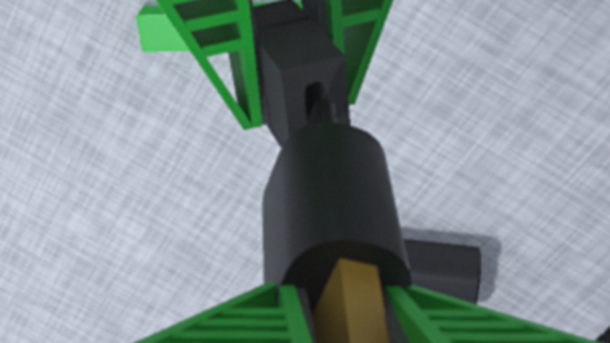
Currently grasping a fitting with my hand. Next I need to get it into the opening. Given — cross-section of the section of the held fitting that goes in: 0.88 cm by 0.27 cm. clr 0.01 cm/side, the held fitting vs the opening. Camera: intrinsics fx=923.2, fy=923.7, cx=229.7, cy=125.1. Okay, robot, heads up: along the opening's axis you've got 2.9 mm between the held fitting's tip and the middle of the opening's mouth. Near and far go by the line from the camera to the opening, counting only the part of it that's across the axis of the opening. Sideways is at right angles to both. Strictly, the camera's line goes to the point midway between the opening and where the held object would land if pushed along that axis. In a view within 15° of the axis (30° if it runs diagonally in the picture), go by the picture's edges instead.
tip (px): [316, 124]
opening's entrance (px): [318, 112]
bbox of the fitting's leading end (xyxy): [299, 98, 333, 150]
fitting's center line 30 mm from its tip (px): [334, 288]
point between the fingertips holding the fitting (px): [336, 321]
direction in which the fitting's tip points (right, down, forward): [0.01, -0.57, 0.82]
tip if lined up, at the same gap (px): [325, 122]
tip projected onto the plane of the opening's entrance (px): [308, 114]
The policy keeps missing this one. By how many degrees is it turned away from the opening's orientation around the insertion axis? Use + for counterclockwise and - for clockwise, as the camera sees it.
-23°
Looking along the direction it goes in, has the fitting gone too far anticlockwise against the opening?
No
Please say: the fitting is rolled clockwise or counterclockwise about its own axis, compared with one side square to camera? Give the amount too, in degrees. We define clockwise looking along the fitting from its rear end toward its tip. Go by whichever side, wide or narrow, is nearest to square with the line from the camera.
clockwise, 24°
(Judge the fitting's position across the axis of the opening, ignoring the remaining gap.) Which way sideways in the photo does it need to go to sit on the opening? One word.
right
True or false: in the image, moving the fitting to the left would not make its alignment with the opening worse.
False
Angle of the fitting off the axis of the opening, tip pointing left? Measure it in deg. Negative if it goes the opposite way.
-16
